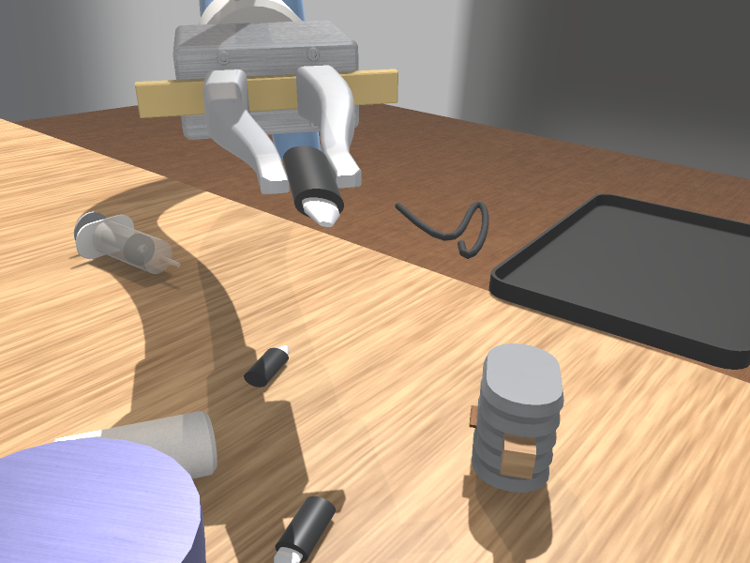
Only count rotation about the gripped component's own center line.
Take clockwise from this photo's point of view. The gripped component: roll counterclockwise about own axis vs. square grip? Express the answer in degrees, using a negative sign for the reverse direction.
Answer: -16

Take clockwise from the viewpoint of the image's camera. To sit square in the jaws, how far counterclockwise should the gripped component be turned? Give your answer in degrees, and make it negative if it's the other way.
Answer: +16
